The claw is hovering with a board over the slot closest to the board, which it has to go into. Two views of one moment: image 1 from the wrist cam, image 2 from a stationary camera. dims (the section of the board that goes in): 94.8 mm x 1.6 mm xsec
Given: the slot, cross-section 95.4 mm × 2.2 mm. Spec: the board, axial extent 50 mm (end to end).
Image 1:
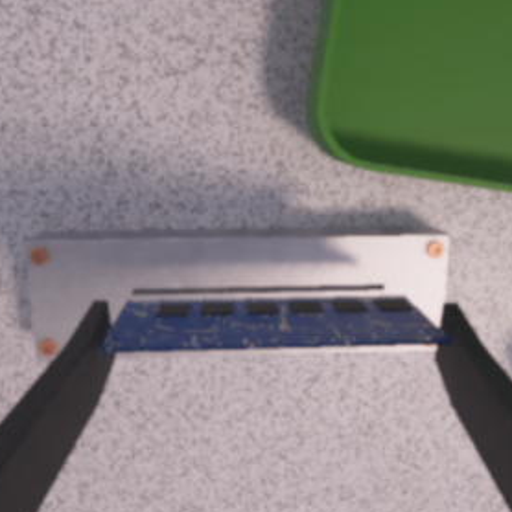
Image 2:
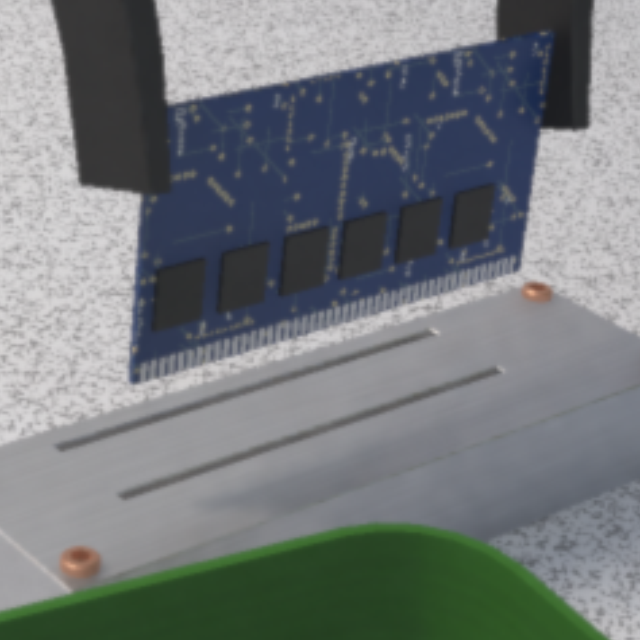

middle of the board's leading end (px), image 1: (267, 299)
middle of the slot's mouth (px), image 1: (259, 289)
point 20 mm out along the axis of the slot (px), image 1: (261, 303)
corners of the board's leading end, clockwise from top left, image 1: (134, 299), (397, 294), (397, 298), (135, 304)
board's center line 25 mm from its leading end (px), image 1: (271, 320)
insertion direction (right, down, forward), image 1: [-0.05, -0.25, 0.97]
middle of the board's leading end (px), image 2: (338, 322)
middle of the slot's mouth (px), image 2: (324, 427)
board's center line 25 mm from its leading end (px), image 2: (352, 199)
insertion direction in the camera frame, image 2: [-0.09, 0.92, 0.38]
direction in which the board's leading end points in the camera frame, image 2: [-0.09, 0.92, 0.38]
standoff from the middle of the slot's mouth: 23.9 mm
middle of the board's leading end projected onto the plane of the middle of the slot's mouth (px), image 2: (326, 435)
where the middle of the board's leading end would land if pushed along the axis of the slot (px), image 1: (264, 283)

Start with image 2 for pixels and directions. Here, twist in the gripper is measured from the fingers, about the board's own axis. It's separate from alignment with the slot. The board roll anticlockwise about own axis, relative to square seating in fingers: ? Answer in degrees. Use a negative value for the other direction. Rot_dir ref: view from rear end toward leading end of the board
0.5

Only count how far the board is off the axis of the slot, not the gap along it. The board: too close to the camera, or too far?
Too close

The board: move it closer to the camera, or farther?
Farther

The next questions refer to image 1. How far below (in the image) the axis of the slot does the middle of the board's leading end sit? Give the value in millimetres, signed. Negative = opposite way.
-2.4
